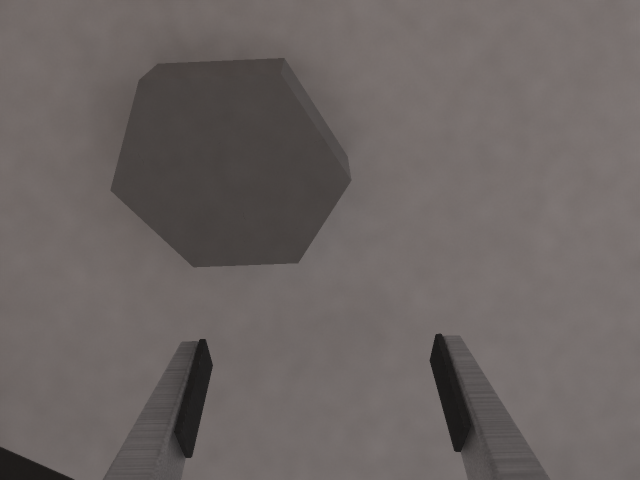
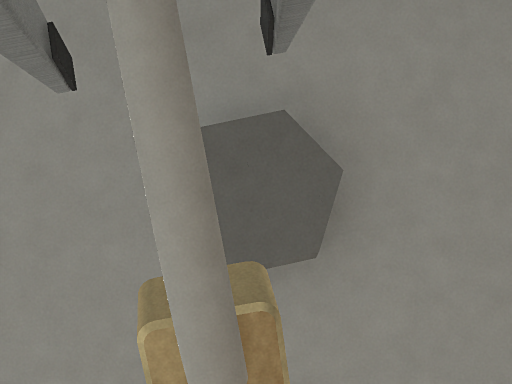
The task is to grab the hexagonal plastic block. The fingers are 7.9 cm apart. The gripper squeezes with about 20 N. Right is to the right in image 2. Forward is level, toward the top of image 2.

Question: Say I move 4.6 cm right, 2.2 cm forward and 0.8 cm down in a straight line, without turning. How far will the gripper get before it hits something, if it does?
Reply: All the way
